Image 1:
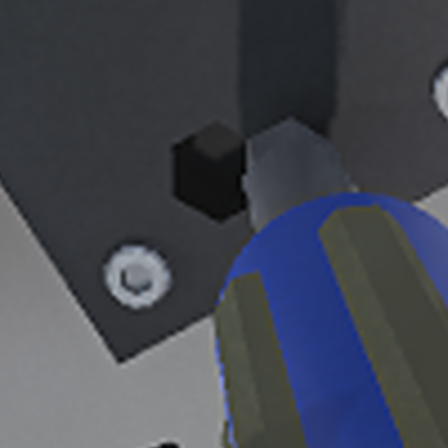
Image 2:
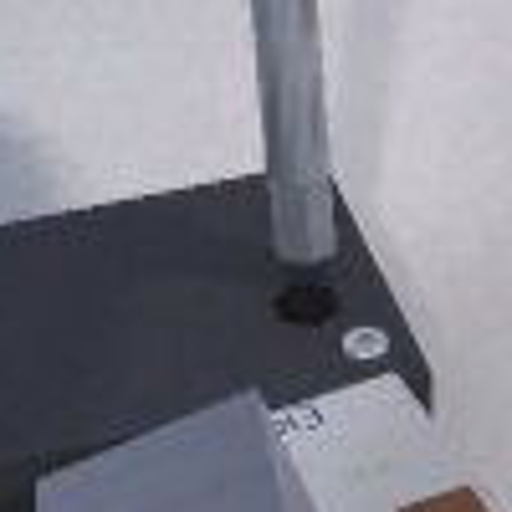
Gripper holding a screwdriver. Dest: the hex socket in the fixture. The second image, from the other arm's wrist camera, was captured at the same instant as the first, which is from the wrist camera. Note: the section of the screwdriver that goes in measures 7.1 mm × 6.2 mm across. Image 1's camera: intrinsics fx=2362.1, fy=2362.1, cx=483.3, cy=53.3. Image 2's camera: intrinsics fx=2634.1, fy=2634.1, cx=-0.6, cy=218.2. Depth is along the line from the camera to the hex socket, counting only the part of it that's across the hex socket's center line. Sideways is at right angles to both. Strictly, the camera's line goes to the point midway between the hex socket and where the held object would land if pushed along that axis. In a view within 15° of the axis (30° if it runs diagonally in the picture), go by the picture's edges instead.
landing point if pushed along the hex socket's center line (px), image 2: [306, 271]
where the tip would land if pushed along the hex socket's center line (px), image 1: [293, 154]
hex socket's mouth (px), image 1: [218, 172]
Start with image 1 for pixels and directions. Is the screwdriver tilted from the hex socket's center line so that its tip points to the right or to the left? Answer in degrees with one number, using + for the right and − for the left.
-8.3
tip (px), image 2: [306, 254]
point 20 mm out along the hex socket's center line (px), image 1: [163, 262]
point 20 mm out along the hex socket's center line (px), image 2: [300, 156]
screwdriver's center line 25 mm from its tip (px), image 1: [317, 239]
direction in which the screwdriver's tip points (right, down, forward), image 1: [-0.16, -0.14, 0.98]
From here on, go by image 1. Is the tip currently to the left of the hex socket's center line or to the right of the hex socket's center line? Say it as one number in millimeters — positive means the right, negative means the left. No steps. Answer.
4.2
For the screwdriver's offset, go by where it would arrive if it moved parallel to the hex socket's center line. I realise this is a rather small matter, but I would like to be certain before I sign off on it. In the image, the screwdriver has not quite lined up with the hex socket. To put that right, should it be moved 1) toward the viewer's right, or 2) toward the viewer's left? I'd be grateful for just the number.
2
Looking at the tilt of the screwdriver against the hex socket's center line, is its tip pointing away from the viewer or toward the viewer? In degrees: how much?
11.8° away
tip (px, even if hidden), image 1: [288, 164]
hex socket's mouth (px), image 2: [307, 304]
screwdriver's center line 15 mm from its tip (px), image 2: [294, 127]
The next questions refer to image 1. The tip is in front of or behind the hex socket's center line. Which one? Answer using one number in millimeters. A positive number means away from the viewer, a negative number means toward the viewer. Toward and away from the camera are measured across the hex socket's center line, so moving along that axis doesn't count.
-4.1
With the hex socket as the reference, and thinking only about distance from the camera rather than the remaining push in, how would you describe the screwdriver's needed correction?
Further from the camera
